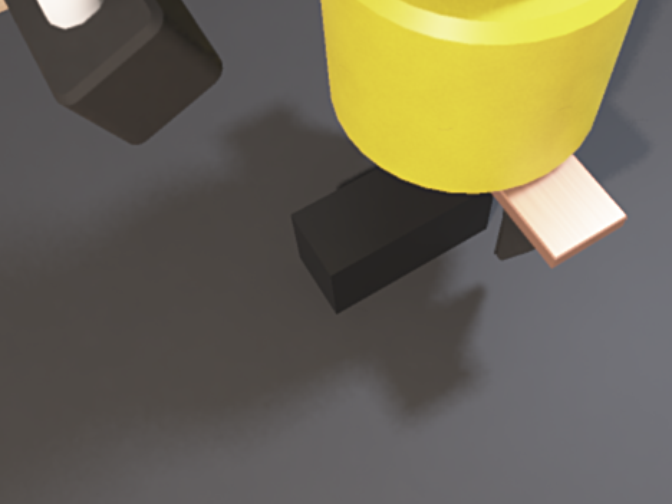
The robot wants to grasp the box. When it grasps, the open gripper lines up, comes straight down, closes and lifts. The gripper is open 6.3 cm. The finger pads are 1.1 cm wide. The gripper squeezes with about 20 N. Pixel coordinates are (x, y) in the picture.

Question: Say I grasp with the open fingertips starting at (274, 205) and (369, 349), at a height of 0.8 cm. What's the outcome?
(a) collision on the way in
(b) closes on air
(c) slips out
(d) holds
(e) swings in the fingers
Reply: d
